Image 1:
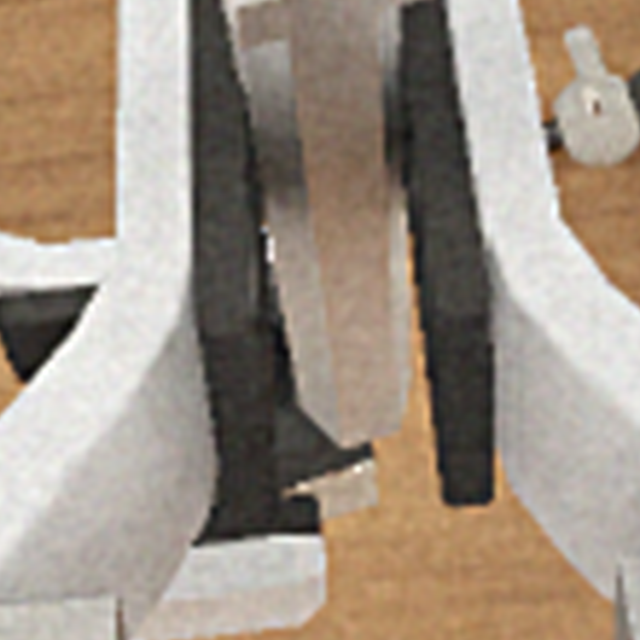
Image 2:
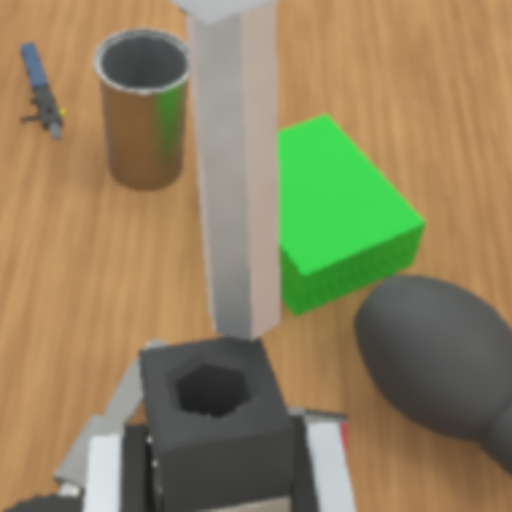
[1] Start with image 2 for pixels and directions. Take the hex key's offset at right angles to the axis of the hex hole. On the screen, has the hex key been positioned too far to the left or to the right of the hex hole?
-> It has been positioned too far to the right.

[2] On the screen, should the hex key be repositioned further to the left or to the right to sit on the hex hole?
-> It should be repositioned further to the left.

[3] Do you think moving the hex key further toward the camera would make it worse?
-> No

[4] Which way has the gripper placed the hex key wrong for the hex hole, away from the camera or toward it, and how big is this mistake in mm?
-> Away from the camera, 7.3 mm.
